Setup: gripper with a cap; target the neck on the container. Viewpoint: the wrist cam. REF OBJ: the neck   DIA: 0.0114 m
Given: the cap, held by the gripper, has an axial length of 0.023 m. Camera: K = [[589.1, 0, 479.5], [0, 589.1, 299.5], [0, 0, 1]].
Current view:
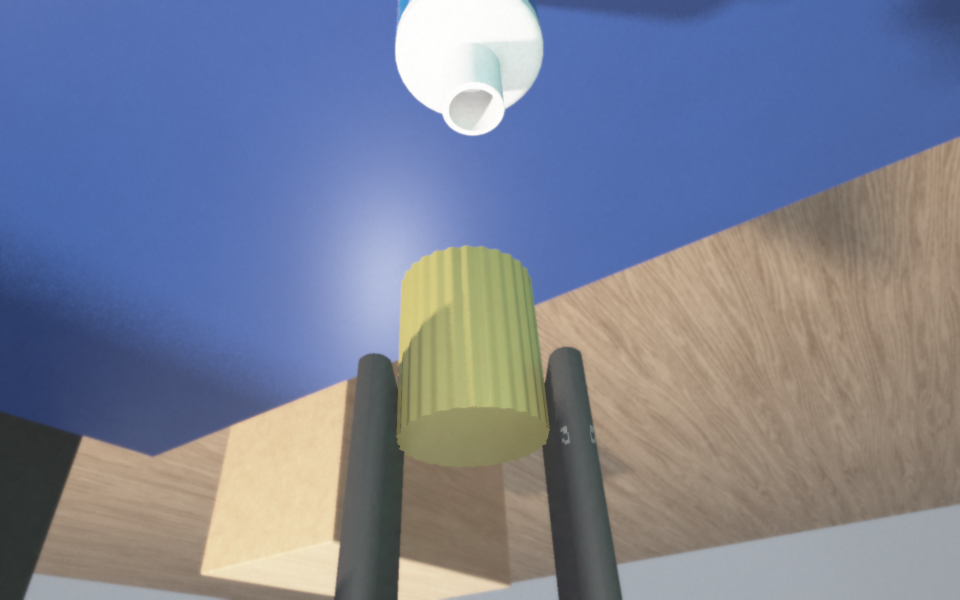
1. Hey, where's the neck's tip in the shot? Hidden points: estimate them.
(473, 110)
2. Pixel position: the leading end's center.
(466, 288)
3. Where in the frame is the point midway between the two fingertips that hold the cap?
(471, 389)
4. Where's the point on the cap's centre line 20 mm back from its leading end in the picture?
(472, 417)
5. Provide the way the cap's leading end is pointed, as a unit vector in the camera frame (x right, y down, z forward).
[-0.05, -0.81, 0.58]
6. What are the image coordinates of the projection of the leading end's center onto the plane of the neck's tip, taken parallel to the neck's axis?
(458, 113)
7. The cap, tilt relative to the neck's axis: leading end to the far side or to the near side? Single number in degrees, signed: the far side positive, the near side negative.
0
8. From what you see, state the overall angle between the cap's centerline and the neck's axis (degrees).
0°
